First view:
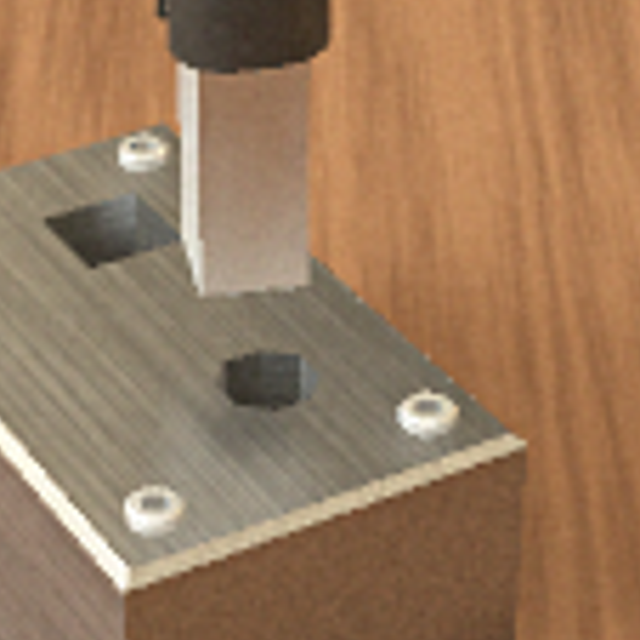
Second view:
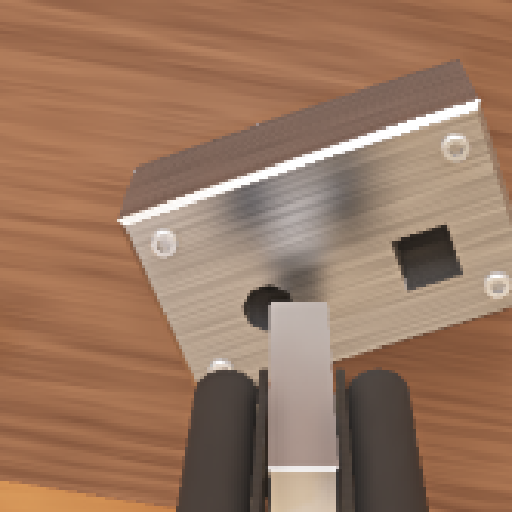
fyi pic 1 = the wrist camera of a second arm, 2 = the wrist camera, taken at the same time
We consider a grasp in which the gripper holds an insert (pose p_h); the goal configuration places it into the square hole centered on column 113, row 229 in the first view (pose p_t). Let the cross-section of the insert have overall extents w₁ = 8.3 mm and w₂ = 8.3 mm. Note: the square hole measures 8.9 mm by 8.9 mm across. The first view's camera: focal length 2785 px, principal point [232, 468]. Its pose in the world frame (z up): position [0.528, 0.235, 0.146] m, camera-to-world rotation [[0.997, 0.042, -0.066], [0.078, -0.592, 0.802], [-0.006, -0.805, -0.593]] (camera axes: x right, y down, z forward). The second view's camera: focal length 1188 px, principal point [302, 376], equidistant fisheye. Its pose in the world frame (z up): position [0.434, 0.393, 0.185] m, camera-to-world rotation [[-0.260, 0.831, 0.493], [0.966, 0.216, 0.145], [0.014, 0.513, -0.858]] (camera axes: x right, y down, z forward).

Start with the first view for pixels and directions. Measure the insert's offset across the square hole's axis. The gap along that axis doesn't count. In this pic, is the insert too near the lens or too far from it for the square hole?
Too near

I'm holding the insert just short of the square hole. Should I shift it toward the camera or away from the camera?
I should shift it away from the camera.

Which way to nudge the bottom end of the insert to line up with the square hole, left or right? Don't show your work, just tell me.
left

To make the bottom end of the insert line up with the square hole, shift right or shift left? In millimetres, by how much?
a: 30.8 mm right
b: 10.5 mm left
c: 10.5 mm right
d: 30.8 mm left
b

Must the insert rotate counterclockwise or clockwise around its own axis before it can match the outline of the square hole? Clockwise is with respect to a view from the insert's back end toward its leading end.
counterclockwise

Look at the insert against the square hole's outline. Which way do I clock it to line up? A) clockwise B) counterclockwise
B
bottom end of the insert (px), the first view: [244, 264]
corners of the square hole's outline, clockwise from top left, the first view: [41, 219], [134, 191], [185, 239], [90, 269]
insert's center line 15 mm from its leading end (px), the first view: [243, 91]
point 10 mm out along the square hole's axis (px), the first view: [109, 124]
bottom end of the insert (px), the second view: [299, 326]
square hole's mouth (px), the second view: [427, 258]
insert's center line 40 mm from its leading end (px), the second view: [303, 487]
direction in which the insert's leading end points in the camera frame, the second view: [-0.01, -0.51, 0.86]
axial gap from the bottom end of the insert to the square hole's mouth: 7.7 mm
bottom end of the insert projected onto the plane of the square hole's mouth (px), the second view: [298, 302]
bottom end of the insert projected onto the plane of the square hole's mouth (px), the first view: [244, 348]
